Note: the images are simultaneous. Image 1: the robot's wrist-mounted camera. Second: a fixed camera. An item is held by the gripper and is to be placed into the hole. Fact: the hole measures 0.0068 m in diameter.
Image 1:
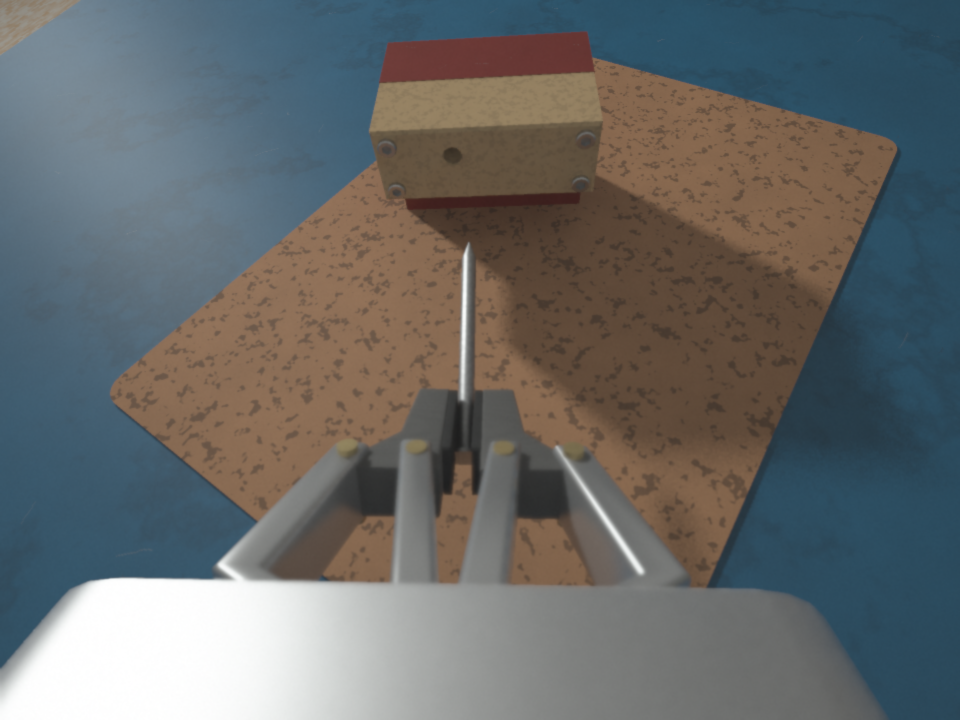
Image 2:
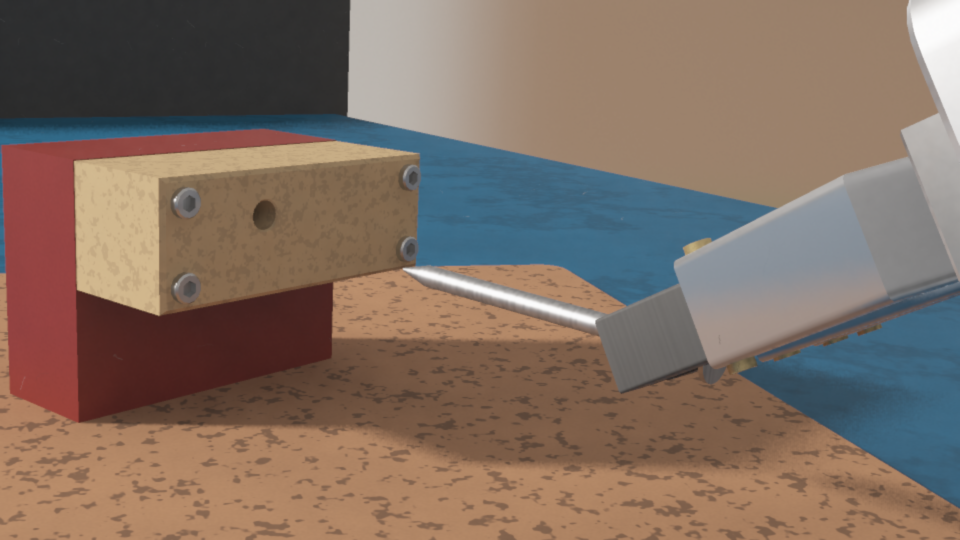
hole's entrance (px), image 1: (452,156)
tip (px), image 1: (469,243)
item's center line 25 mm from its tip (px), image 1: (468,303)
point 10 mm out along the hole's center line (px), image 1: (451,174)
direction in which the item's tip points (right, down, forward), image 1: [0.00, -0.86, 0.52]
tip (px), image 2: (404,269)
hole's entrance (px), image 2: (265,215)
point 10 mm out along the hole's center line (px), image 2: (295,221)
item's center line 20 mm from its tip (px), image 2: (476,289)
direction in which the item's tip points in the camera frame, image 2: [-0.77, -0.21, 0.60]
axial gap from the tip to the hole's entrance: 0.0368 m
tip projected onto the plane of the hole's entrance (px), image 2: (287,242)
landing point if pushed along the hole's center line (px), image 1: (472,172)
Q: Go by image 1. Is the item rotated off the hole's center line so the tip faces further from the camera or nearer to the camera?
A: nearer
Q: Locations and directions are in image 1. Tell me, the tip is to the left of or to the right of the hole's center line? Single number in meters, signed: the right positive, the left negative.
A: 0.0075
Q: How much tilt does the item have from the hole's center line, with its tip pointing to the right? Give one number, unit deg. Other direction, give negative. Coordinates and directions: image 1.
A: -1
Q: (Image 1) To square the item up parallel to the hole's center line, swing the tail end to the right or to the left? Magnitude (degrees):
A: left, 1 degree
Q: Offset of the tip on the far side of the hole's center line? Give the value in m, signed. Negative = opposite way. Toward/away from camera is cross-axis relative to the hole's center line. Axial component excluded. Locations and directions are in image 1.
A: 0.0060
